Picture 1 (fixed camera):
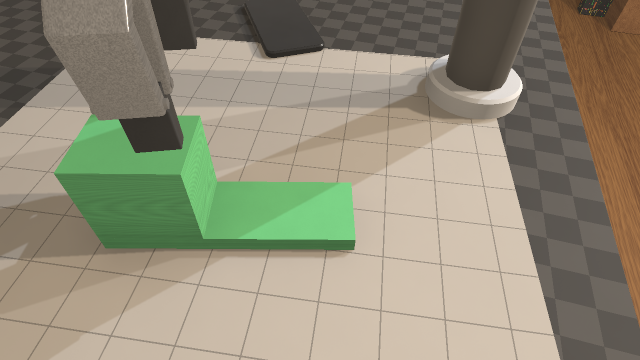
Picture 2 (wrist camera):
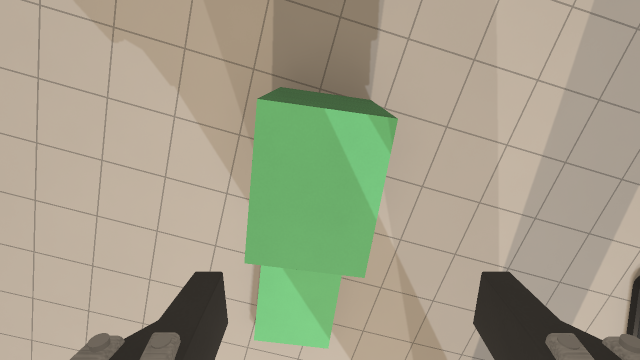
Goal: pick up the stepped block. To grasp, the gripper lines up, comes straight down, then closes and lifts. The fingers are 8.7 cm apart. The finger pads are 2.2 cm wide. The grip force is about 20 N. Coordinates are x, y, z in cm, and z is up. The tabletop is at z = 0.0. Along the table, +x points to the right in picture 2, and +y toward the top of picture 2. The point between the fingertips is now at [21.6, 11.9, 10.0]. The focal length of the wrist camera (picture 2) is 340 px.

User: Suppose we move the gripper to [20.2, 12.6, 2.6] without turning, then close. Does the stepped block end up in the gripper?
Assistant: Yes.
